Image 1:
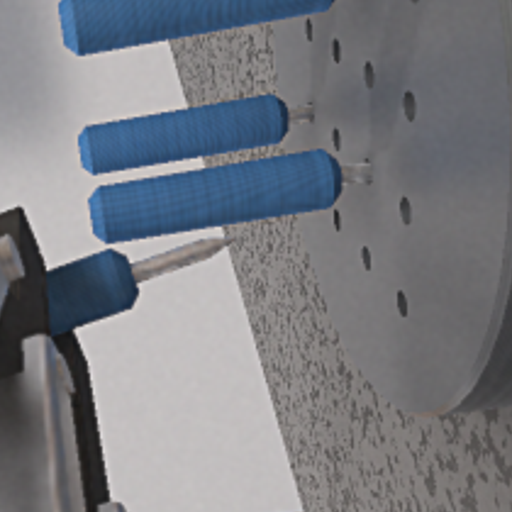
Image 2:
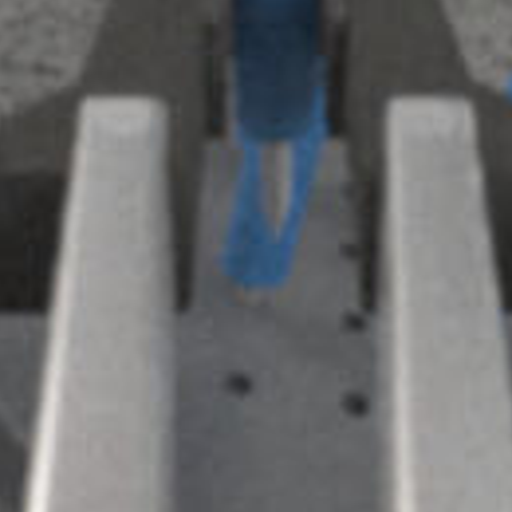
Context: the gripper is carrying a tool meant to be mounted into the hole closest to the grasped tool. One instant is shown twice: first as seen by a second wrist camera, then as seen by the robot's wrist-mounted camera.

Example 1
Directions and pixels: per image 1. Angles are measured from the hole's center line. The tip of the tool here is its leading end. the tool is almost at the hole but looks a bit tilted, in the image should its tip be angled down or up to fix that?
its tip should be angled down.

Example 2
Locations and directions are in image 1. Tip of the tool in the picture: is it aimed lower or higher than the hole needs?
higher

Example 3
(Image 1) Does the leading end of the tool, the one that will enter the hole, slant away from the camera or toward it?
toward

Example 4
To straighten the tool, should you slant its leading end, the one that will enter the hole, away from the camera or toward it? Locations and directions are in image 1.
away
